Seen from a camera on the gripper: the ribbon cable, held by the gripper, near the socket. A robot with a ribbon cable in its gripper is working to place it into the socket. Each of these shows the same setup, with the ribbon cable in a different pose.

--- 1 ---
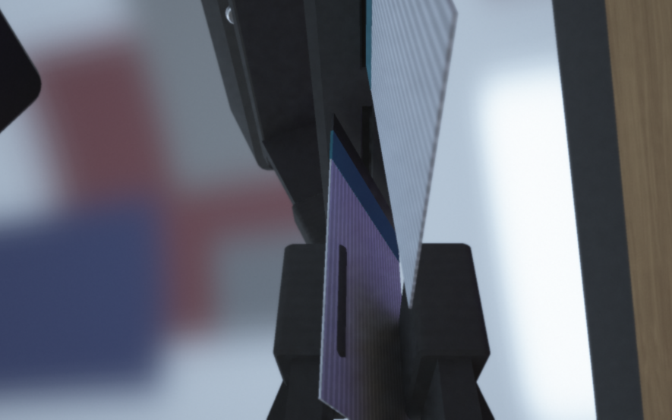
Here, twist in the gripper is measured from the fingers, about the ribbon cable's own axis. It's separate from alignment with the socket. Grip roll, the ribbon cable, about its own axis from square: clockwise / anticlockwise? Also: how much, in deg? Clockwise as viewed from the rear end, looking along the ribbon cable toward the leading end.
Anticlockwise, 22 deg
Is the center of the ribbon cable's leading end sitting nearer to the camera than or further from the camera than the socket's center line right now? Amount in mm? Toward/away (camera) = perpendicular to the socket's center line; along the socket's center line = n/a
Nearer, 2.0 mm
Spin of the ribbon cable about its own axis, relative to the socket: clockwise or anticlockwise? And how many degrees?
Anticlockwise, 22 deg
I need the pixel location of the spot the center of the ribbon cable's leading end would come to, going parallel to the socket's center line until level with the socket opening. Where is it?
(366, 165)

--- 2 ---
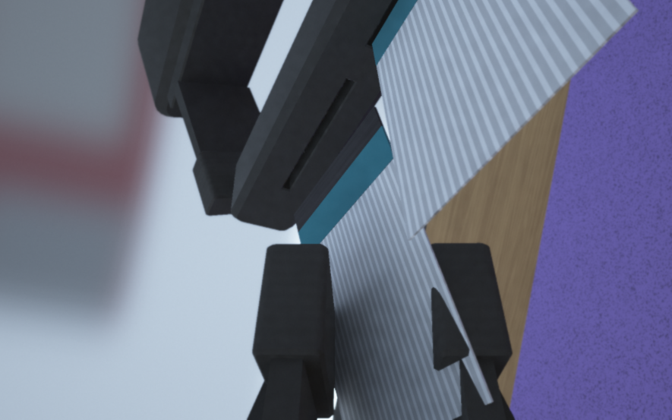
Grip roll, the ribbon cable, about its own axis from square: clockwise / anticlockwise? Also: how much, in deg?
Clockwise, 32 deg
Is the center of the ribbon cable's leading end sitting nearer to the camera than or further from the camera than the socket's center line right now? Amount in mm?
Nearer, 4.8 mm
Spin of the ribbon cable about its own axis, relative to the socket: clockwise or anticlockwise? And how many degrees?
Clockwise, 2 deg
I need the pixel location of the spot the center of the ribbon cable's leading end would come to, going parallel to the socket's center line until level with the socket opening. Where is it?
(327, 122)

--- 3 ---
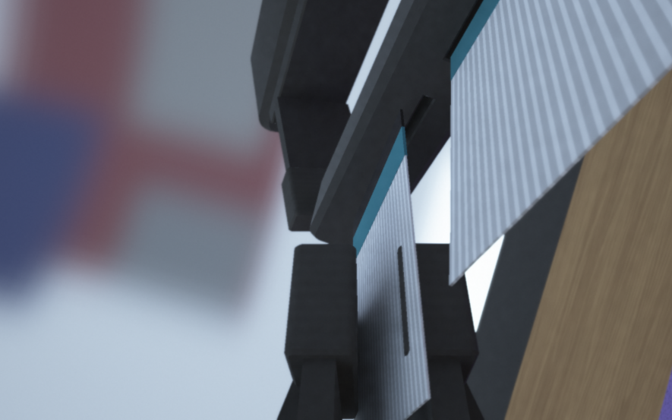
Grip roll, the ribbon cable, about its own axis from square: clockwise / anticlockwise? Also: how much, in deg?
Clockwise, 15 deg
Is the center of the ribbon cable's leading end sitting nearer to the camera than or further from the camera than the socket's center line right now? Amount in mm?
Nearer, 0.2 mm
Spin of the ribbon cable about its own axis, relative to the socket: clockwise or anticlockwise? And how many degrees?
Anticlockwise, 5 deg
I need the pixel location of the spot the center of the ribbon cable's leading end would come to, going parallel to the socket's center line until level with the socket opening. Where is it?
(377, 158)

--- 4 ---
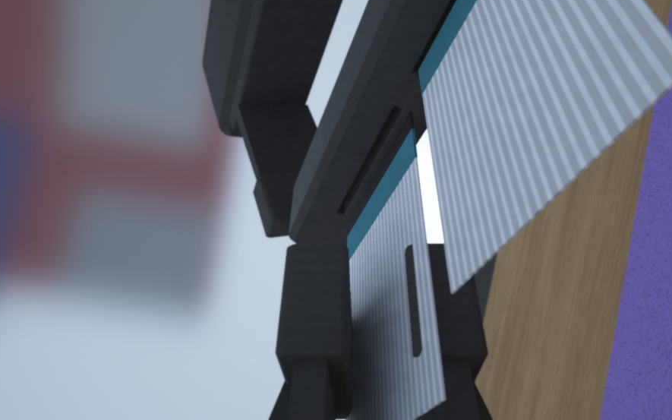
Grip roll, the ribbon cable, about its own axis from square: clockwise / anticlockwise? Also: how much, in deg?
Clockwise, 21 deg
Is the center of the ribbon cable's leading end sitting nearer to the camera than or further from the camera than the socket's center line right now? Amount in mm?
Nearer, 4.4 mm
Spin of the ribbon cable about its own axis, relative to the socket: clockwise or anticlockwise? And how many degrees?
0 deg
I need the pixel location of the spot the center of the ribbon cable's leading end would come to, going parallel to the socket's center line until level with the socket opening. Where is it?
(375, 150)

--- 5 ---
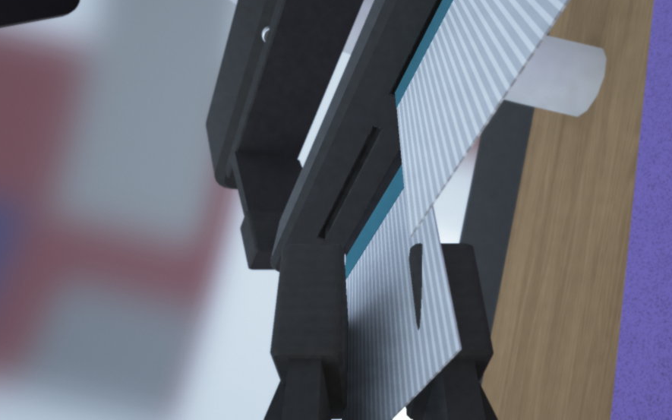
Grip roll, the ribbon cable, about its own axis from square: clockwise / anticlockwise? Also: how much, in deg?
Clockwise, 25 deg
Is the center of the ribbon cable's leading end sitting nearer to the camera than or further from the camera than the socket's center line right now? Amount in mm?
Nearer, 6.6 mm
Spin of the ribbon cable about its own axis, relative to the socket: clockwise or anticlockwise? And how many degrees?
Clockwise, 1 deg
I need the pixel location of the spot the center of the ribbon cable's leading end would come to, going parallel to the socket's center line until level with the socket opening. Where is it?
(377, 162)

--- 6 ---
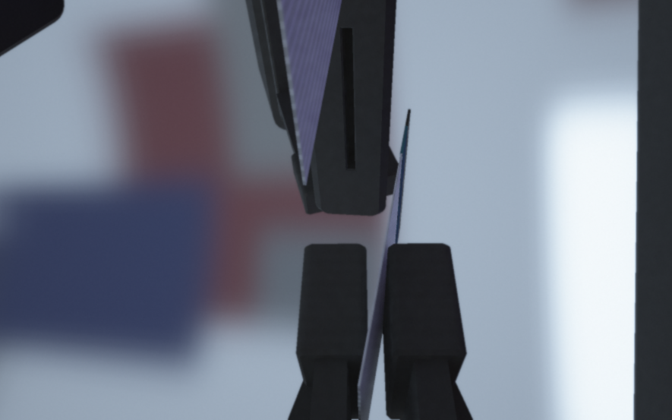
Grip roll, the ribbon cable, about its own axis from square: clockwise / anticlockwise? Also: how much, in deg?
0 deg
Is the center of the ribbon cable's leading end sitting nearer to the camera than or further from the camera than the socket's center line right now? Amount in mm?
Further, 8.3 mm
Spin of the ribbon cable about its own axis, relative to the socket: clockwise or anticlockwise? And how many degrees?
0 deg
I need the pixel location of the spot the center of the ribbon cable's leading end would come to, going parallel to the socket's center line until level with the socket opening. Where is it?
(404, 147)

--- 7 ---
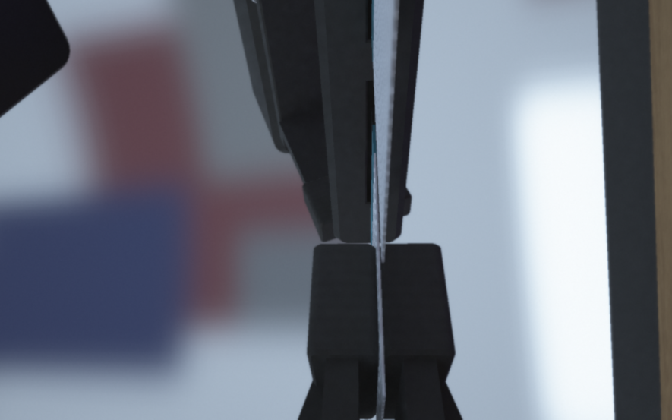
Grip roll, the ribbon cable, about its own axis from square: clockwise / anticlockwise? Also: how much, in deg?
0 deg
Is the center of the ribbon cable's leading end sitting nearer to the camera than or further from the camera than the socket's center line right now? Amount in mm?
0.0 mm
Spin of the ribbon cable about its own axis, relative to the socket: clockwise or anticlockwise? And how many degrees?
0 deg
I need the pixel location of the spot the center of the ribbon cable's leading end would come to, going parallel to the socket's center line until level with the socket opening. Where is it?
(371, 150)
